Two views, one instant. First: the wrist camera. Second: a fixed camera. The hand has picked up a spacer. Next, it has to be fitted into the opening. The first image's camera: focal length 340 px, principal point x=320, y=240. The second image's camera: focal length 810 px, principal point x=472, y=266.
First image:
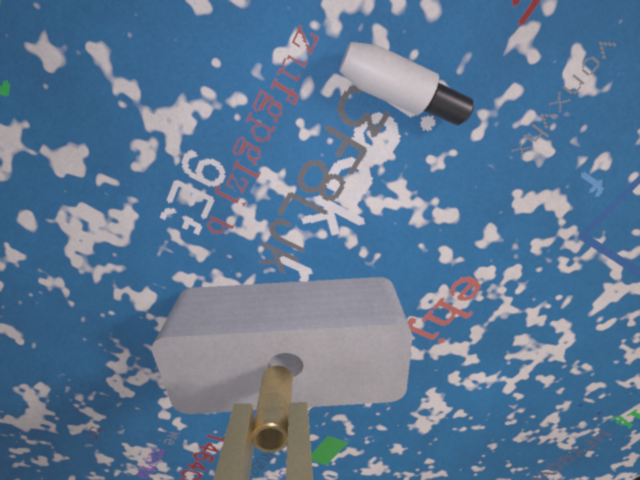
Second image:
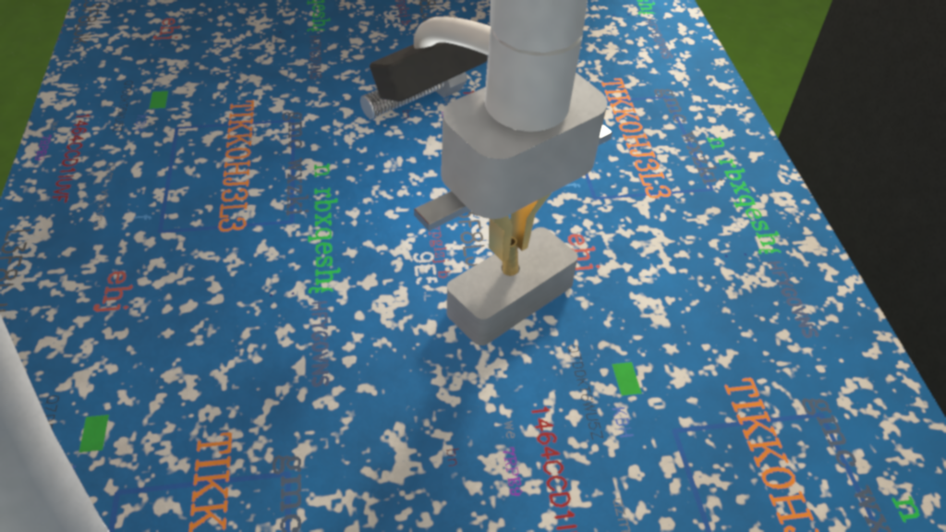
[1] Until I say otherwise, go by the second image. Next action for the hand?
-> Tilt the spacer's tail end 6.1° right and 6.4° toward the camera, pivoting on its leading end. Shift the spacer 4.2 mm away from the camera. Then push it straight in.
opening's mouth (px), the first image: x=285, y=365
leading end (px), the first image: x=277, y=378
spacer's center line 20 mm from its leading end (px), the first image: x=271, y=427
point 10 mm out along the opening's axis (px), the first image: x=284, y=390
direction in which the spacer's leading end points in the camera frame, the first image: [-0.03, -0.32, 0.95]
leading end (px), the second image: x=510, y=270
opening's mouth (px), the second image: x=510, y=268
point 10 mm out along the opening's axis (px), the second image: x=511, y=257
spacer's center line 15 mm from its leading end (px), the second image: x=509, y=252
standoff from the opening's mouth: 2.4 mm
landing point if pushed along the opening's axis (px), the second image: x=510, y=272
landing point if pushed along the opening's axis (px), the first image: x=278, y=372
